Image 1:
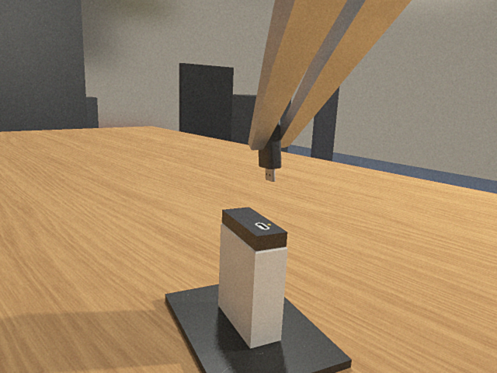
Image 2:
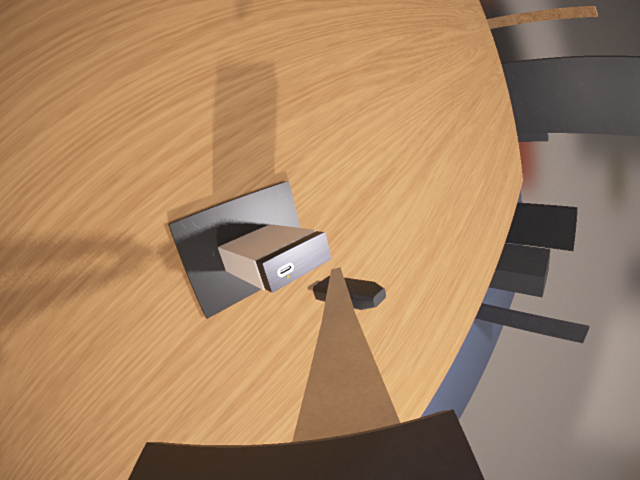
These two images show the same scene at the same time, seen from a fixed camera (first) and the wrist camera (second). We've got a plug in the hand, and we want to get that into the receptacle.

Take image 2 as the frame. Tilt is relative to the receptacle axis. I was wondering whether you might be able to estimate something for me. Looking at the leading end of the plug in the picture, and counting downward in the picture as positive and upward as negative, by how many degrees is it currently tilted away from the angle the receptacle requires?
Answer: +6°

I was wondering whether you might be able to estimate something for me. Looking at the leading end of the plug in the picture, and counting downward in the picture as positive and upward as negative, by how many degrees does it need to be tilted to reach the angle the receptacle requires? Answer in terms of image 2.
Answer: -6°

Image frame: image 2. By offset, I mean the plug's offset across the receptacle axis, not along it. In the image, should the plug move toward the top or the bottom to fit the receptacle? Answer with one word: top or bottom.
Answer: top

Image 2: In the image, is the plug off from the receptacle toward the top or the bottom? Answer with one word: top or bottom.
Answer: bottom
